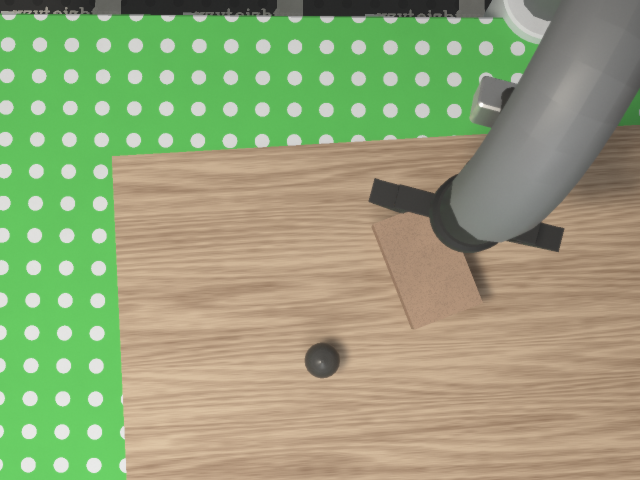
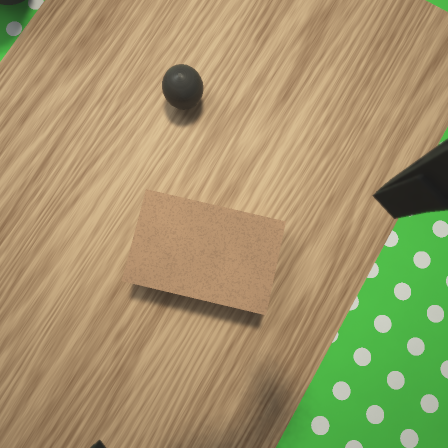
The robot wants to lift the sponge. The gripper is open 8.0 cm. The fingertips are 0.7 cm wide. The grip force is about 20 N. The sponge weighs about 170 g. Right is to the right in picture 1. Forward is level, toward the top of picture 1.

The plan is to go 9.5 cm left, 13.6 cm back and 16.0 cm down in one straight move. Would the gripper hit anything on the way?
No
